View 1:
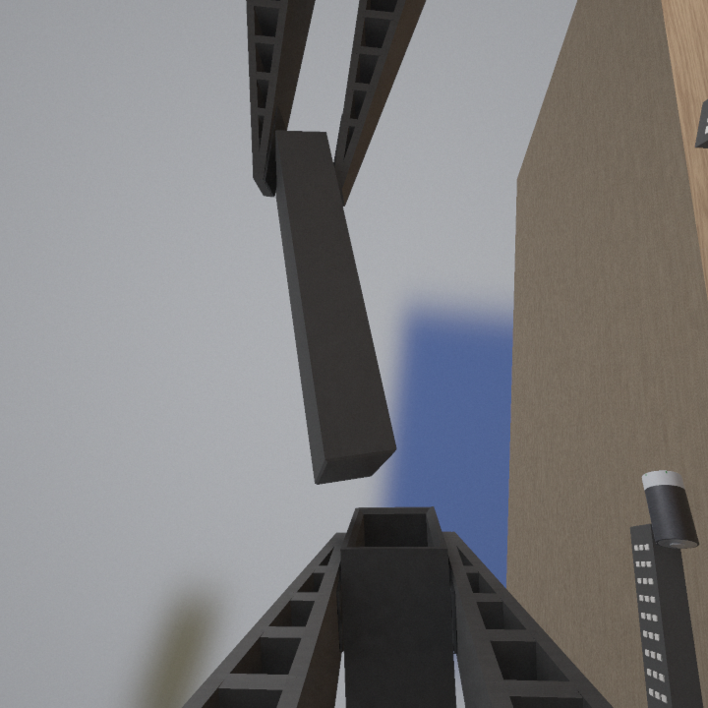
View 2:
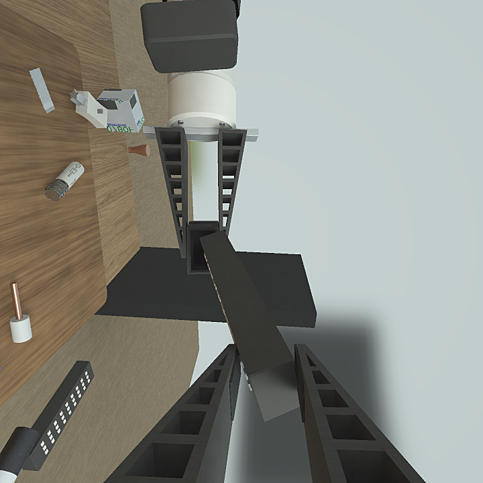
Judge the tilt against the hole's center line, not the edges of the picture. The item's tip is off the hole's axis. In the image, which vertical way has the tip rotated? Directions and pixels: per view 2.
Up
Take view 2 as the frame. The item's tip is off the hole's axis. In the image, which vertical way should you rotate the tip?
Down
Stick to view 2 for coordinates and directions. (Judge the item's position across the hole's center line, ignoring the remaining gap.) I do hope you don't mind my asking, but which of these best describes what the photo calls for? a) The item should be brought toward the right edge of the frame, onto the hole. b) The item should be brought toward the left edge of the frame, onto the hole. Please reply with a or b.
b
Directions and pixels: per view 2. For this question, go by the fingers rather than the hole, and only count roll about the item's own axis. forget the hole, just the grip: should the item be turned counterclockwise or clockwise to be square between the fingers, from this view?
clockwise
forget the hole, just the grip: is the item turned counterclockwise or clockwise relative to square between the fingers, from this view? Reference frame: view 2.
counterclockwise
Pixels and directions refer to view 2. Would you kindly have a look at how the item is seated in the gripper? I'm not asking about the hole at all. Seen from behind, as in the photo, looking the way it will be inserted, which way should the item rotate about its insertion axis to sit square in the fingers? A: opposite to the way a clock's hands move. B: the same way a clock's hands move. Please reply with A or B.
B
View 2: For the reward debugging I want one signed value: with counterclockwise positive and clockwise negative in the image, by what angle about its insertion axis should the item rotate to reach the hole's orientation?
-17°
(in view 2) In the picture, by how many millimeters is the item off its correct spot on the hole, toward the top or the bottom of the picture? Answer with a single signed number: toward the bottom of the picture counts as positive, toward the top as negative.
-2 mm
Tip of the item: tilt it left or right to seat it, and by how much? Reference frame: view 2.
Right by 10°
